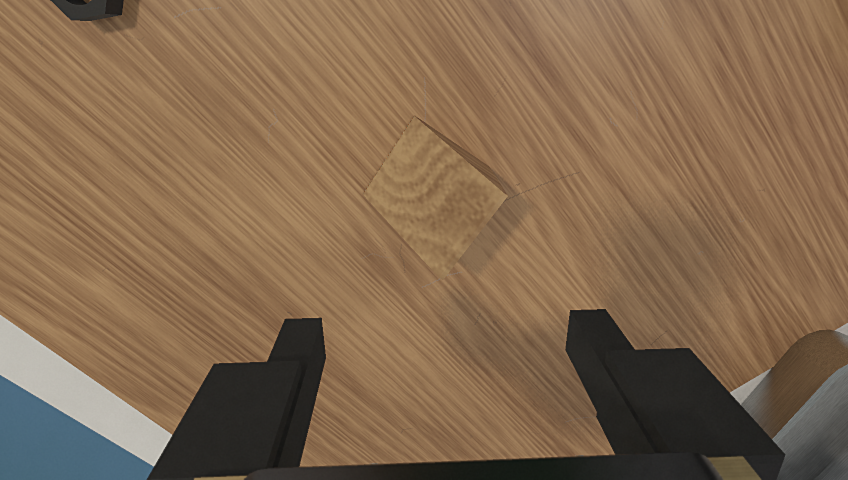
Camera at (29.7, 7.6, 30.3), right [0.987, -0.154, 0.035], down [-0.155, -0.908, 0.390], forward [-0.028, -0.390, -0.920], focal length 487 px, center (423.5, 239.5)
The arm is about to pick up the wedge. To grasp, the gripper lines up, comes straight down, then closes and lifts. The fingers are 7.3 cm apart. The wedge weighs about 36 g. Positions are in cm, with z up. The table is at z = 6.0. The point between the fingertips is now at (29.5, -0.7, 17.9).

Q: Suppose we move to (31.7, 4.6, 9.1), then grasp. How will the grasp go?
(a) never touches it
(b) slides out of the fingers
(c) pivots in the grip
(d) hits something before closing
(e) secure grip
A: a

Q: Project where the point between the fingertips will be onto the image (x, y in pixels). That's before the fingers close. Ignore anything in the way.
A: (464, 103)

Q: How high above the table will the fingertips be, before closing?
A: 3.1 cm

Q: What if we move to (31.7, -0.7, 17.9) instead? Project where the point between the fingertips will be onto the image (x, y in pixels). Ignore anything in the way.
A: (518, 320)

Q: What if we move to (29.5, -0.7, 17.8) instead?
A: (446, 330)

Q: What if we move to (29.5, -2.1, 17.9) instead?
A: (452, 369)
